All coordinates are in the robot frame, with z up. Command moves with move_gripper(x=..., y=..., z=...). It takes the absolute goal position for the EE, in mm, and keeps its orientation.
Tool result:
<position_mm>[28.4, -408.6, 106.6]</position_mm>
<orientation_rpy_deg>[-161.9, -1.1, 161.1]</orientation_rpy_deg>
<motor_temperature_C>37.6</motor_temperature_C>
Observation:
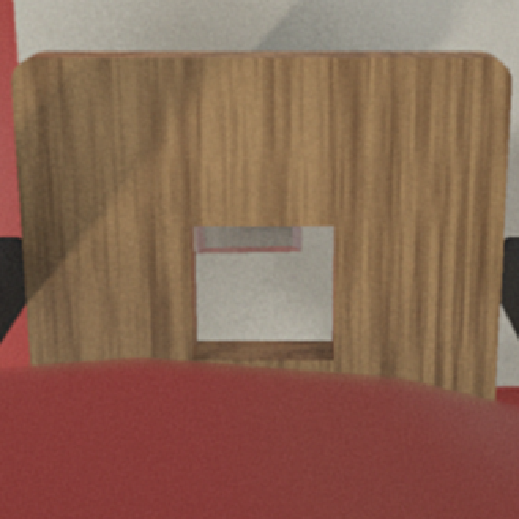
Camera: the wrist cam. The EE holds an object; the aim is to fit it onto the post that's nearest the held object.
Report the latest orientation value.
[-161.9, -1.1, 161.1]
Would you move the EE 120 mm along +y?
move_gripper(x=28.4, y=-288.6, z=106.6)
